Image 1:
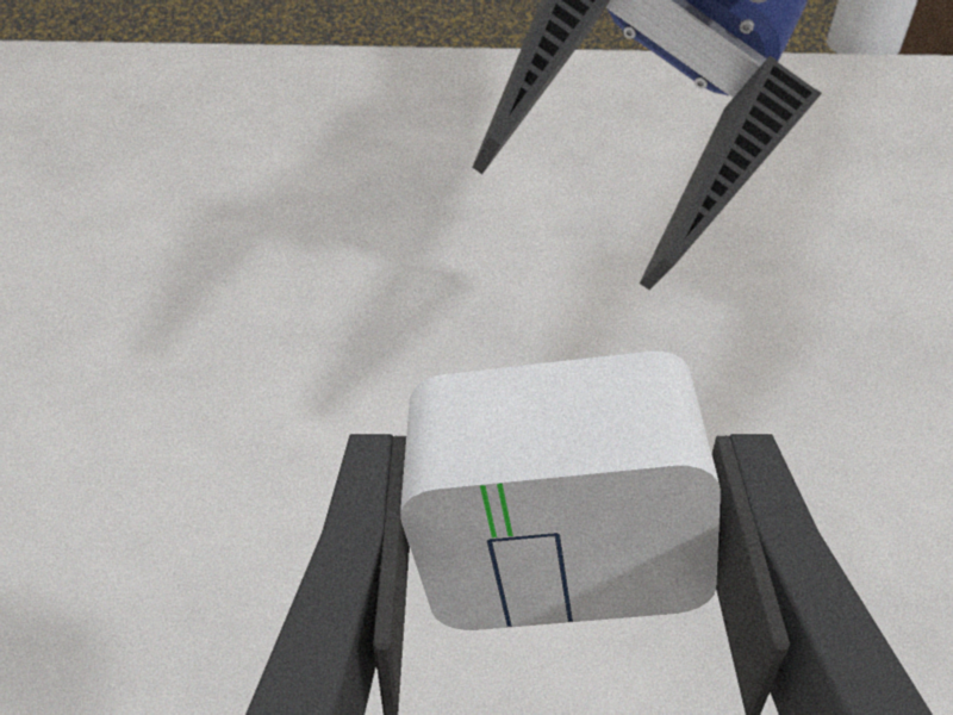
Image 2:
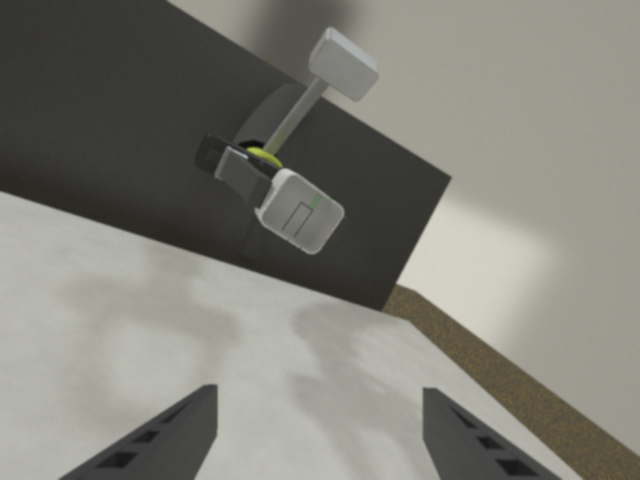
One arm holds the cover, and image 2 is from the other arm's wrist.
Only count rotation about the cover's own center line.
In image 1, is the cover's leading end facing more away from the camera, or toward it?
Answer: Away
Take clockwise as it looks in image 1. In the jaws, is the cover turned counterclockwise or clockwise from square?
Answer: Counterclockwise
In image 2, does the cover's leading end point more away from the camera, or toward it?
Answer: Toward
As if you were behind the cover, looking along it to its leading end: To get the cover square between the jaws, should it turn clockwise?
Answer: Yes
